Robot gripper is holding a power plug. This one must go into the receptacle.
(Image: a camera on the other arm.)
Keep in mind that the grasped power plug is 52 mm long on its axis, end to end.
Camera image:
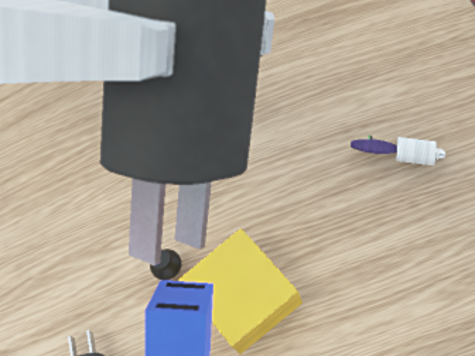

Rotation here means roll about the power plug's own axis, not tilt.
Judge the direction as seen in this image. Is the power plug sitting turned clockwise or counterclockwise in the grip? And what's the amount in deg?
Clockwise, 5.4 deg

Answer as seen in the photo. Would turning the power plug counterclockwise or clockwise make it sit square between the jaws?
Counterclockwise
